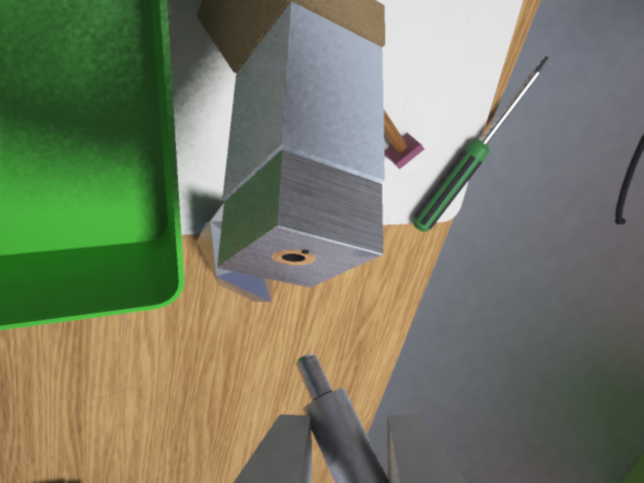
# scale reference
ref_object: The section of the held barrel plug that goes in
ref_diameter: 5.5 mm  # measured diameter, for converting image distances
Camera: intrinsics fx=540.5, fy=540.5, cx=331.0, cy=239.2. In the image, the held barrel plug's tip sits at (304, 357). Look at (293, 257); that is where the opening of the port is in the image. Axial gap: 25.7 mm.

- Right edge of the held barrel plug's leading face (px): (311, 353)
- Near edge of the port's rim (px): (293, 253)
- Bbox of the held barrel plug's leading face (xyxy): [297, 353, 311, 360]
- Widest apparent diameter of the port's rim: 24 px
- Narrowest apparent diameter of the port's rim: 8 px
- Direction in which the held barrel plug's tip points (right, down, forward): [-0.43, -0.82, 0.37]
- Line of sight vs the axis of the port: 70°

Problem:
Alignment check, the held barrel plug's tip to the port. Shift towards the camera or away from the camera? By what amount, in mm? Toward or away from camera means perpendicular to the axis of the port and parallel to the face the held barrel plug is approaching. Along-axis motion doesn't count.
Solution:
Towards, 0.6 mm

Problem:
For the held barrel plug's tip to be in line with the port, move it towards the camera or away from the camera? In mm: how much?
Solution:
Towards, 0.6 mm

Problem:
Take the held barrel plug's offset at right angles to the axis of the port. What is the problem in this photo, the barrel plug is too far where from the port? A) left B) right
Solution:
B

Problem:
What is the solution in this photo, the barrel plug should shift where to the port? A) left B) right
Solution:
A
